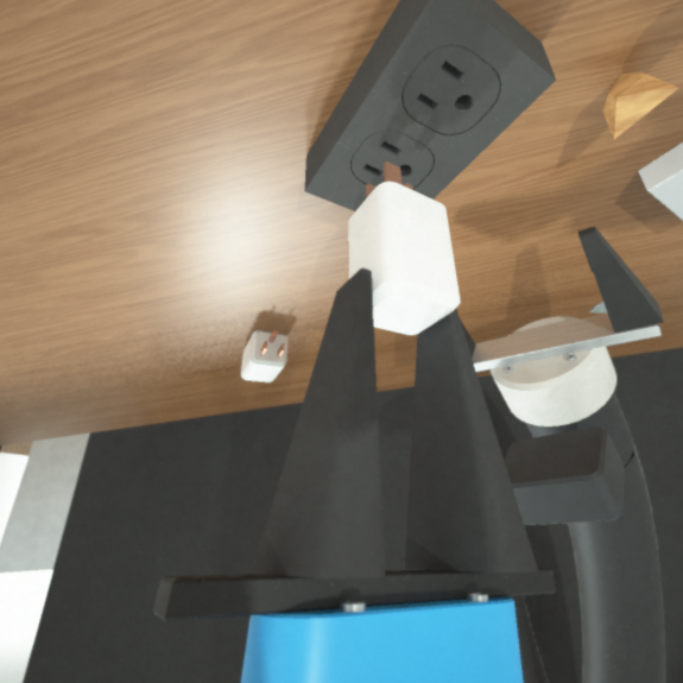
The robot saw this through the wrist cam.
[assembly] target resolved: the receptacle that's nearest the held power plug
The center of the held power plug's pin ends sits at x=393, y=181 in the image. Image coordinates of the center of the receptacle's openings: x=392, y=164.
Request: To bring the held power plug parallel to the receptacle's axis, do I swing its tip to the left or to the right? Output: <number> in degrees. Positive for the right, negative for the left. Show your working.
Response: Tip at x=393, y=181
50 mm back along its center line: x=403, y=293
If it were straight, that would be at x=403, y=293
The difference has a component of 0.0 px to the right
At about 3.04 px/mm, that's 0.0 / 3.04 = 0.0 mm
Its tail end leans asin(0.0 / 50) = 0° that way
So: 0
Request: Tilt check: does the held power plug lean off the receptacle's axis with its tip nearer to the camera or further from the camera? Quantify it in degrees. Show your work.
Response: Tip at x=393, y=181
50 mm back along its center line: x=403, y=293
If it were straight, that would be at x=403, y=293
The difference has a component of 0.0 px further from the camera
At about 1.53 px/mm, that's 0.0 / 1.53 = 0.0 mm
Its tail end leans asin(0.0 / 50) = 0° that way
So: 0°
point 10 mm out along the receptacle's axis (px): x=394, y=183
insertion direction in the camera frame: [-0.07, -0.88, 0.46]
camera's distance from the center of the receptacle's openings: 17.5 cm
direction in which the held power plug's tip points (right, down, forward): [-0.07, -0.88, 0.46]
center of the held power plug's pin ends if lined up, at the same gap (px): x=394, y=181
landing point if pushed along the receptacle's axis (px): x=392, y=164
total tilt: 0°
